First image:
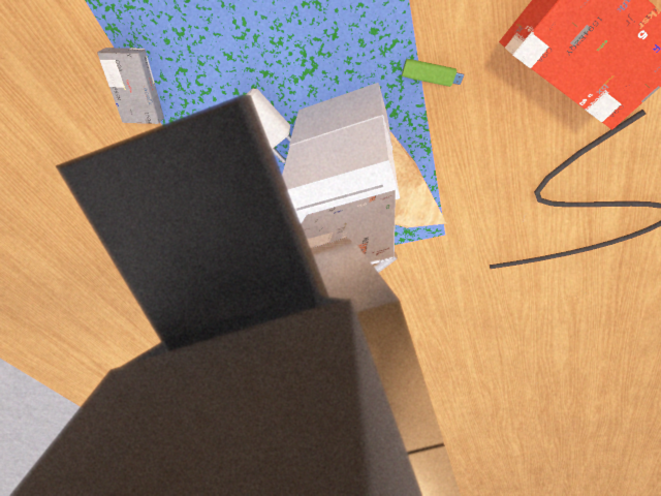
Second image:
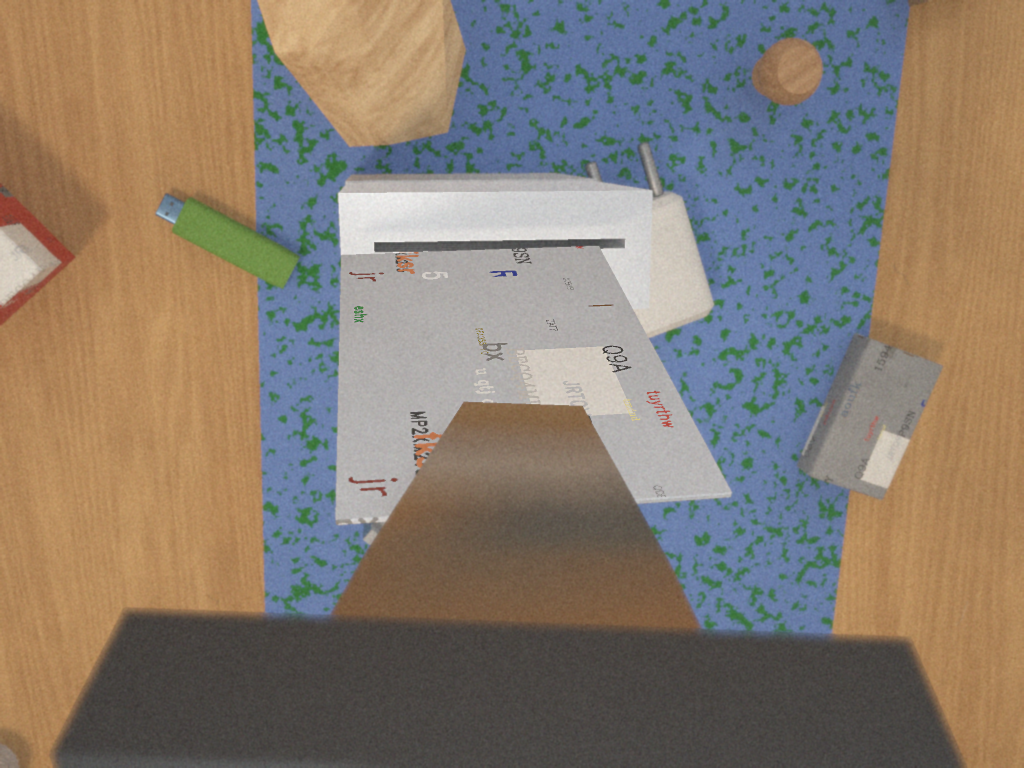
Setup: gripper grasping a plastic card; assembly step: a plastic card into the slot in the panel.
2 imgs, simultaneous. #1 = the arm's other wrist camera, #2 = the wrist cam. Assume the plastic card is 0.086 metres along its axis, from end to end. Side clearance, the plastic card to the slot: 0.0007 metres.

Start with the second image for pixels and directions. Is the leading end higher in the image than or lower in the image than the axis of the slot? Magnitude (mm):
0 mm
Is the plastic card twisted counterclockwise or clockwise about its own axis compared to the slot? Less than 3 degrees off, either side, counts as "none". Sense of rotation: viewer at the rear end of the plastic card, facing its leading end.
none
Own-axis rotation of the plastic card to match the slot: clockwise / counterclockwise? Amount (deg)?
0.9 degrees clockwise
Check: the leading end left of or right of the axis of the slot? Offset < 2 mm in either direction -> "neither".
left
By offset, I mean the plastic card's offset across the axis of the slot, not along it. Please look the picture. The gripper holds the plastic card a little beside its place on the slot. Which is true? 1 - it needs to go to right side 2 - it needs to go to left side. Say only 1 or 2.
1
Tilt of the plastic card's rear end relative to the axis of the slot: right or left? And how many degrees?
0.8 degrees right
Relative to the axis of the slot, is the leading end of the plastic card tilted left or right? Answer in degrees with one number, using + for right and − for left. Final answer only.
-0.8
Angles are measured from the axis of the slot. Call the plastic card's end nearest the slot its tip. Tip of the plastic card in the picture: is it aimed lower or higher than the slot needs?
higher
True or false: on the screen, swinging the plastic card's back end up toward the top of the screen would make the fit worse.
False
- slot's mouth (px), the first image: (338, 198)
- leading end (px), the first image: (349, 203)
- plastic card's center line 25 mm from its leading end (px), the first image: (344, 218)
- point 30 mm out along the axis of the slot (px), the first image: (336, 229)
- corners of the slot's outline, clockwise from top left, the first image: (295, 208), (382, 184), (383, 187), (297, 210)
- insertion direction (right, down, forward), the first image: [0.04, -0.66, 0.75]
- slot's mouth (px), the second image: (501, 245)
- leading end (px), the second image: (472, 251)
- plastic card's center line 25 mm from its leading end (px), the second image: (486, 305)
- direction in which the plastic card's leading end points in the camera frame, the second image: [-0.14, -0.52, 0.84]
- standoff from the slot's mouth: 9 mm
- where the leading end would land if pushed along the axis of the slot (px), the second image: (468, 247)
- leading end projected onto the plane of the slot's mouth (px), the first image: (349, 194)
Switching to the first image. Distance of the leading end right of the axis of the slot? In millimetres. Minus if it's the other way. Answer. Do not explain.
7
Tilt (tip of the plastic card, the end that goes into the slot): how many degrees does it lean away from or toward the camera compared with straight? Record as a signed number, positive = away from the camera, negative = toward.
16.4°
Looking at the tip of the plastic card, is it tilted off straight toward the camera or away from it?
Away
